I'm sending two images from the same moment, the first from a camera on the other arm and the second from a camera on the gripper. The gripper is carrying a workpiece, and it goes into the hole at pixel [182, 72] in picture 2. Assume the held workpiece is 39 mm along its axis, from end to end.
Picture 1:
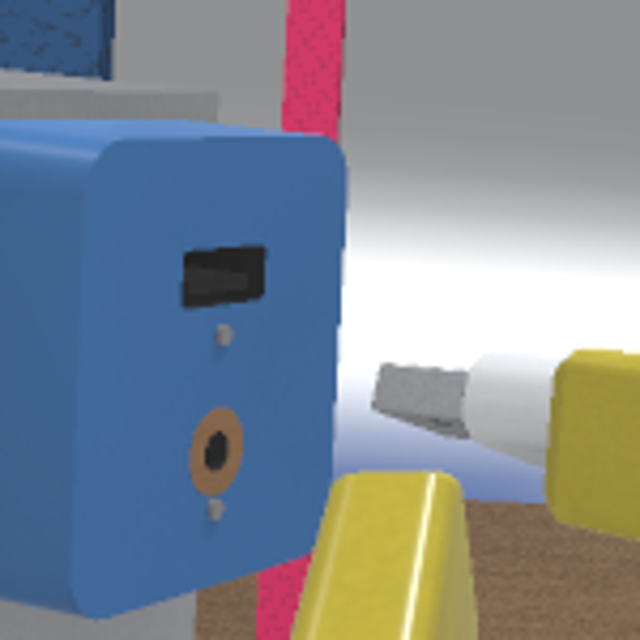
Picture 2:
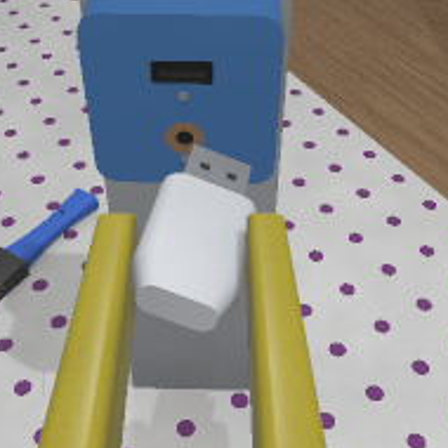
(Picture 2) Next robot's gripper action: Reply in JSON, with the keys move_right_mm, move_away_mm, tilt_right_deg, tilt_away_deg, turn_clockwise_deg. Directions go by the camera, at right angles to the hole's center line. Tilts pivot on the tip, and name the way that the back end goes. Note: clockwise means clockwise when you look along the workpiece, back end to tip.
{"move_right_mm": -8.7, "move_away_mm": -9.6, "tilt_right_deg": 8, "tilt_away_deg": 4, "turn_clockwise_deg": -19}

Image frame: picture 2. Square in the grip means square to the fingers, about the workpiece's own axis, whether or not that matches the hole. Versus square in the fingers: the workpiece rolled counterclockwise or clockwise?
Clockwise
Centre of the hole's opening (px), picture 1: (224, 276)
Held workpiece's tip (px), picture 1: (413, 400)
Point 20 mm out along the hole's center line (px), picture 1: (413, 302)
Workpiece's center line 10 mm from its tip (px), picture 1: (499, 409)
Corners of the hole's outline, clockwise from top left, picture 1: (183, 251), (266, 244), (263, 299), (181, 310)
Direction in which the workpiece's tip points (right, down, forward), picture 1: [-0.86, -0.08, 0.51]
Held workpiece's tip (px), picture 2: (219, 163)
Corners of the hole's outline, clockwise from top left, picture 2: (149, 60), (213, 61), (213, 84), (151, 83)
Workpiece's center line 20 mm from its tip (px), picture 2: (200, 229)
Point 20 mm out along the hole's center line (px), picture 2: (175, 132)
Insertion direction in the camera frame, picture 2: [0.03, -0.67, 0.74]
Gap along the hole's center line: 0.016 m
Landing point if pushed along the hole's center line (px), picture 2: (221, 115)
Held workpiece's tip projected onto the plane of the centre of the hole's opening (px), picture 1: (269, 377)

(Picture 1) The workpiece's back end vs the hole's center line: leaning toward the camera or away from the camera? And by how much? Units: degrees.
9° toward

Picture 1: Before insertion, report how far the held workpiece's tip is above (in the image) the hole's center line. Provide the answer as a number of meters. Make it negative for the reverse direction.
-0.009

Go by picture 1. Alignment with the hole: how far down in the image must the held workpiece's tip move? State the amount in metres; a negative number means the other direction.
-0.009
